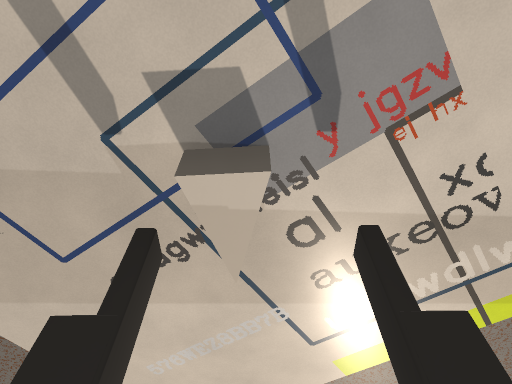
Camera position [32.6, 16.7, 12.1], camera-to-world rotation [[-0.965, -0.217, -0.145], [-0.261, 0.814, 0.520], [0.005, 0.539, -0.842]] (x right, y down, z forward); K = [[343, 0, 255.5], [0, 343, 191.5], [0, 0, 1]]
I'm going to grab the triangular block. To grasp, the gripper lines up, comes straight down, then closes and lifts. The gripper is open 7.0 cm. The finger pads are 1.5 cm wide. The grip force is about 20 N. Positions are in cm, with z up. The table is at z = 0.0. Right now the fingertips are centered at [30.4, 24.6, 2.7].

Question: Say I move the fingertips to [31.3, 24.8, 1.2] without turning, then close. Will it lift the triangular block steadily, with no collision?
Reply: Yes
